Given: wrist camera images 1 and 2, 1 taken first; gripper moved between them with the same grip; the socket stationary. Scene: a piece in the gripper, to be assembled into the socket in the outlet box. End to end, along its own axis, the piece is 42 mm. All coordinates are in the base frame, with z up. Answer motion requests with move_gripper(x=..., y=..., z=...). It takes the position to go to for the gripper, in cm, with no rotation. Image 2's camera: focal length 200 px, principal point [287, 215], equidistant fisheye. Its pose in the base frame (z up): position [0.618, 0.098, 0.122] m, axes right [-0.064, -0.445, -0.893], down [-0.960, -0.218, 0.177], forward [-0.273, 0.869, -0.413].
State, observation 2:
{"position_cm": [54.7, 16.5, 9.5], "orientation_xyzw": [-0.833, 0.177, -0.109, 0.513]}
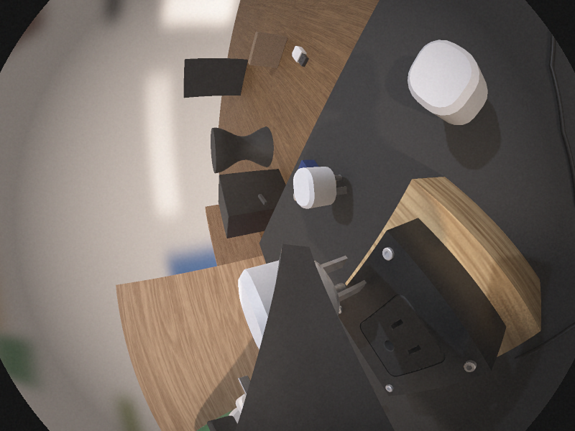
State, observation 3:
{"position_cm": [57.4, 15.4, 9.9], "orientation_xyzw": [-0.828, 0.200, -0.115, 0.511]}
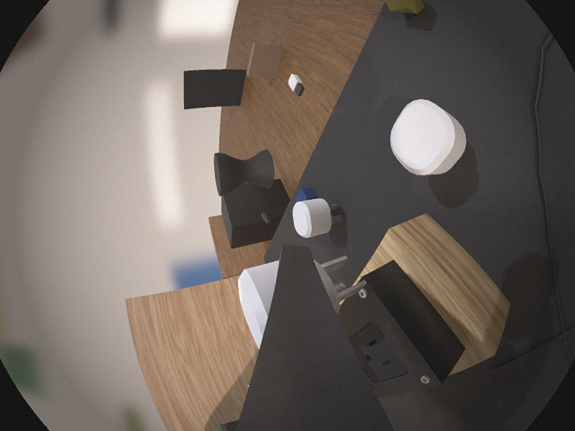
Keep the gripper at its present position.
move_gripper(x=57.4, y=15.4, z=9.9)
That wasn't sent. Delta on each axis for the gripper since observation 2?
[2.7, -1.1, 0.4]
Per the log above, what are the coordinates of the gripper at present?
[57.4, 15.4, 9.9]
